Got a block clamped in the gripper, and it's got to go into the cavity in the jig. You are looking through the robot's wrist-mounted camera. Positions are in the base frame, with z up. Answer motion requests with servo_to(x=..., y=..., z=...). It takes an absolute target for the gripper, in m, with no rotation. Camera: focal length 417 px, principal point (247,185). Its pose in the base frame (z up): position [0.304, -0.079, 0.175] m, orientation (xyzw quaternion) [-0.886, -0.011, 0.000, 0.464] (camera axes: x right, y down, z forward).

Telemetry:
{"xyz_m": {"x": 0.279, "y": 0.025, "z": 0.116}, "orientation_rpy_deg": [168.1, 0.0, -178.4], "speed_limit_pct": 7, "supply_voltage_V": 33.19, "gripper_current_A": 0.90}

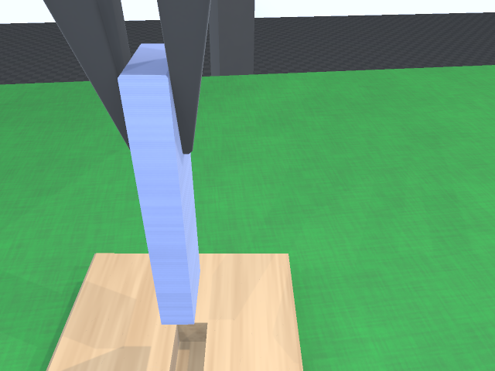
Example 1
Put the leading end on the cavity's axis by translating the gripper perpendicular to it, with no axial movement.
servo_to(x=0.279, y=0.025, z=0.116)

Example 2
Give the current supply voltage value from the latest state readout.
33.19 V
